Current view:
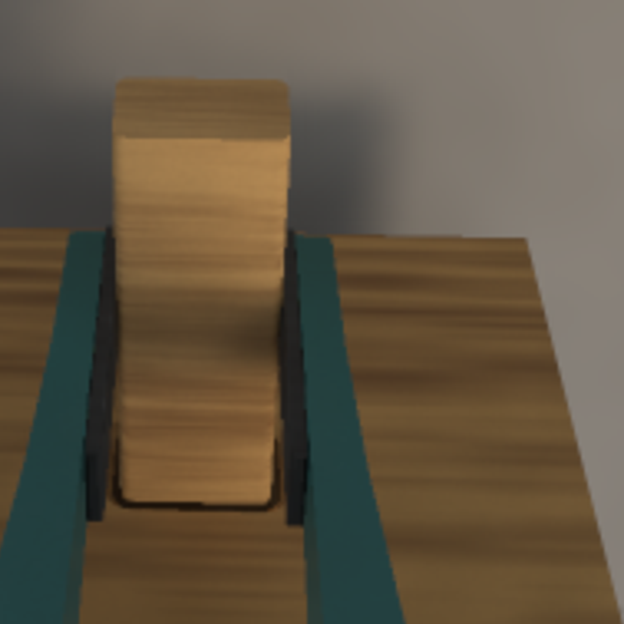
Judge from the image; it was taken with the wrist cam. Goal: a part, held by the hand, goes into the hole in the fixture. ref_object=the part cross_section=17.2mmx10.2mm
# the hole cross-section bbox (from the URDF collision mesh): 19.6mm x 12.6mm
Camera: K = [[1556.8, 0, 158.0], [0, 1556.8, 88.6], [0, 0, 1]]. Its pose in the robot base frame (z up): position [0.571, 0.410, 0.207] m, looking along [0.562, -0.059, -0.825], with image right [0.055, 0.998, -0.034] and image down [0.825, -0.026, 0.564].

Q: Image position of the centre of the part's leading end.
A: (196, 468)
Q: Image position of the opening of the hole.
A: (196, 462)
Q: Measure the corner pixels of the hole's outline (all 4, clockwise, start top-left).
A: (116, 421), (278, 425), (281, 506), (110, 502)
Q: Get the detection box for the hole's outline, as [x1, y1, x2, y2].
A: [110, 421, 281, 506]
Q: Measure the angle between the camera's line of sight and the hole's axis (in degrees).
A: 42°
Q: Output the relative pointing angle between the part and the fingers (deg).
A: 88°
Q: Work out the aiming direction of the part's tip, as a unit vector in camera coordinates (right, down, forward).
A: [0.00, 0.82, 0.57]
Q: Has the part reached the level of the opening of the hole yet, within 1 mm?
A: yes
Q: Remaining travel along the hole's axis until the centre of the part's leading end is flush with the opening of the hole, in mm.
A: 0.2 mm
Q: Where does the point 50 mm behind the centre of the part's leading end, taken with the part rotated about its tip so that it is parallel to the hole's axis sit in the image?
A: (203, 120)
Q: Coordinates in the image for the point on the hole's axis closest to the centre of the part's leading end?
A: (196, 461)
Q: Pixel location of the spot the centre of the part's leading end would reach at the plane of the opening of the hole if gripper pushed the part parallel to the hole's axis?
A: (196, 469)
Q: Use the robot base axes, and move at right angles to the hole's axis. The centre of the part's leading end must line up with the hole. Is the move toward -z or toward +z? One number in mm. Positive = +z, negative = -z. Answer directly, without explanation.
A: -1.1
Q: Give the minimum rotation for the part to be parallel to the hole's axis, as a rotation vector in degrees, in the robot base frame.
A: [0, -1, 0]
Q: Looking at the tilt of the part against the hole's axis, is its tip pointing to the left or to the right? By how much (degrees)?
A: 0°
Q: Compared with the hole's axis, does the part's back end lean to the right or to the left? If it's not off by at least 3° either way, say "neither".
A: neither
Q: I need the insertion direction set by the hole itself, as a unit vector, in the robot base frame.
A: [1.00, -0.05, 0.00]
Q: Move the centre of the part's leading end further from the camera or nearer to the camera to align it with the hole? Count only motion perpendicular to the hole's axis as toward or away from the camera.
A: further
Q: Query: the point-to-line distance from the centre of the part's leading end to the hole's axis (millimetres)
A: 1.1 mm
